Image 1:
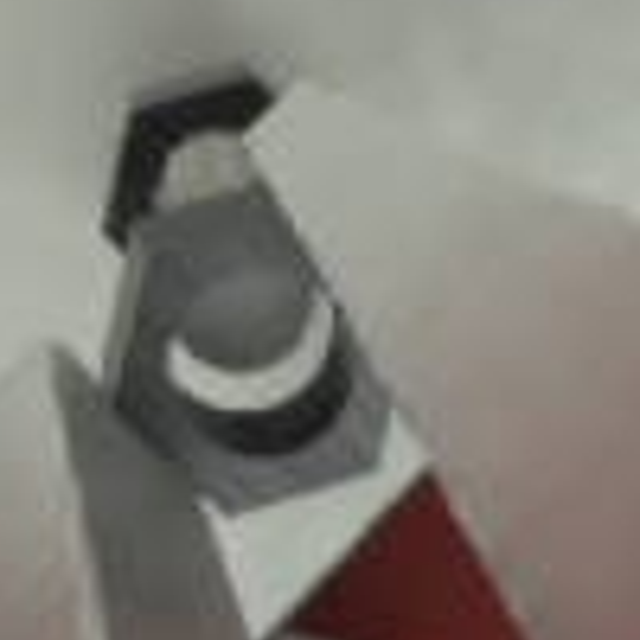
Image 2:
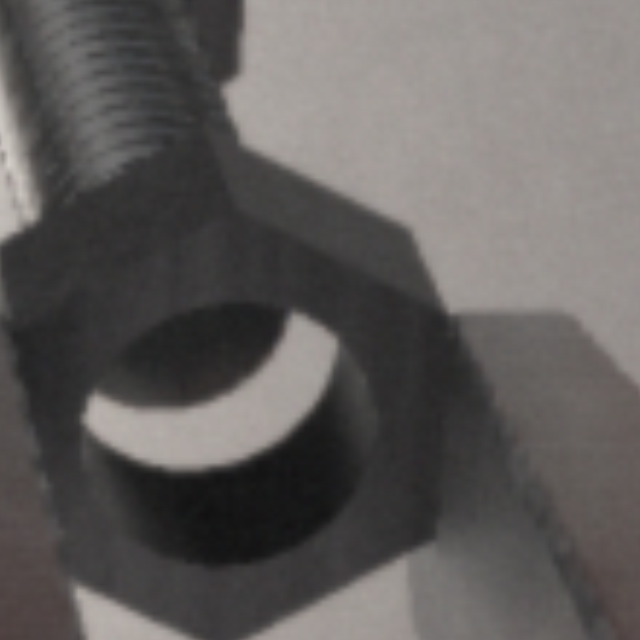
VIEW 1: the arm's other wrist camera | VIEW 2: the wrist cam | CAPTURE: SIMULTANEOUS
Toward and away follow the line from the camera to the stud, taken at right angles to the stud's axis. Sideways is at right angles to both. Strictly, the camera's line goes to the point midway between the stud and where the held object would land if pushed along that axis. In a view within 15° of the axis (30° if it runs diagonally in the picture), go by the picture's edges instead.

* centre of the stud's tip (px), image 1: (237, 297)
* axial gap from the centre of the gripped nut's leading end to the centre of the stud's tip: 3.5 mm
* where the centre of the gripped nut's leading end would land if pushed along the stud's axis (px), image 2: (182, 298)
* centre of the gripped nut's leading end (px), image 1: (243, 321)
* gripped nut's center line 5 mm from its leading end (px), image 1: (254, 346)
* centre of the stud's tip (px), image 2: (173, 311)
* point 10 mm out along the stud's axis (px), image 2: (216, 442)
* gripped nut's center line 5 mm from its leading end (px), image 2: (215, 396)
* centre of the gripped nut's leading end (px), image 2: (197, 342)
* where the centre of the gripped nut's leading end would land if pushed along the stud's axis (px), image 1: (241, 307)

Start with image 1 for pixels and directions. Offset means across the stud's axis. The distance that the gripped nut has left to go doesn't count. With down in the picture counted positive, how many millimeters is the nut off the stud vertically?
0.6 mm

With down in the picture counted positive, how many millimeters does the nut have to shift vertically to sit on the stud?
-0.6 mm

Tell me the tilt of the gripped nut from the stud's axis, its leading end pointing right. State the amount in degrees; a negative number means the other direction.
-6

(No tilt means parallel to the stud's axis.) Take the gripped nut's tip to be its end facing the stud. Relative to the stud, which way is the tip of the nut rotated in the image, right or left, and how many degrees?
Left, 6 degrees
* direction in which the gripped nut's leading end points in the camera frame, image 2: [0.00, -0.45, 0.89]
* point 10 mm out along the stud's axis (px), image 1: (243, 338)

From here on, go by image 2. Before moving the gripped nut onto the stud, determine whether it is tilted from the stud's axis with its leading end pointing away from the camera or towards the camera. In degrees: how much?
6 degrees away

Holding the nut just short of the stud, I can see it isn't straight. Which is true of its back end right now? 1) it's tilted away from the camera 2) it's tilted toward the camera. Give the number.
2

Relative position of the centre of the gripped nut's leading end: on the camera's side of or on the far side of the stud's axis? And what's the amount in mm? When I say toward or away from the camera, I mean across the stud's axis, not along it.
0.4 mm to the camera's side

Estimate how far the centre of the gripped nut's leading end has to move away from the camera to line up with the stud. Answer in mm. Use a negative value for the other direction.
0.4

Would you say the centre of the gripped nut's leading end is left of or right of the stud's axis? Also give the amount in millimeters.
0.5 mm right

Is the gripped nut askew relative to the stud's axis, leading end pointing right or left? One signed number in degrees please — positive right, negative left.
0
